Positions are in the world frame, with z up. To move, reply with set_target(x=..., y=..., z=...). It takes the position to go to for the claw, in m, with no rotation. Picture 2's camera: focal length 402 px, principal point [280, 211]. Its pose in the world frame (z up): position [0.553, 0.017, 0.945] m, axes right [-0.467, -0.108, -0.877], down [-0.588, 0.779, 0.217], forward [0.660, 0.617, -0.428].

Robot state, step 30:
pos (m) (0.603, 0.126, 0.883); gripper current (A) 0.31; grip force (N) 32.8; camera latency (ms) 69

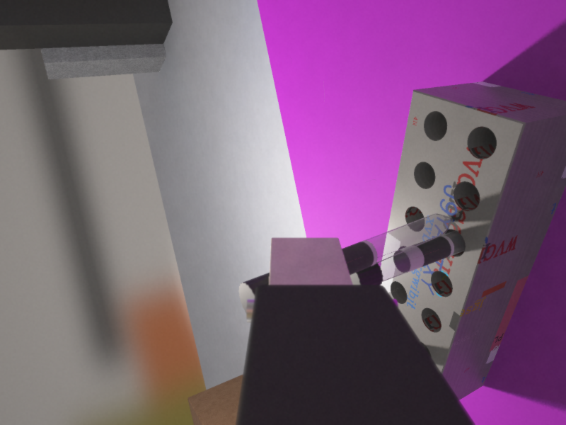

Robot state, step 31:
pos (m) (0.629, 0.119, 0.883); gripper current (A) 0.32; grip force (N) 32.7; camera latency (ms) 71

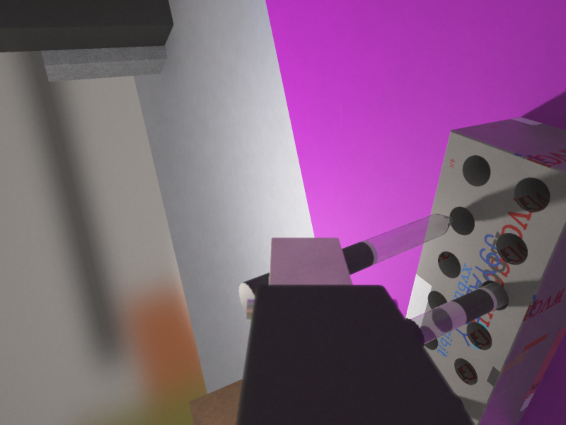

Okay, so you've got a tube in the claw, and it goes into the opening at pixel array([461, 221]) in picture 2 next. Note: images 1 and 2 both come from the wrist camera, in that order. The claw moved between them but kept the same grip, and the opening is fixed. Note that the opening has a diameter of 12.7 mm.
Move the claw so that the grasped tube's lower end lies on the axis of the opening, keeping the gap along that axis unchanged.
set_target(x=0.624, y=0.116, z=0.883)

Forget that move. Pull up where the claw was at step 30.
(0.603, 0.126, 0.883)
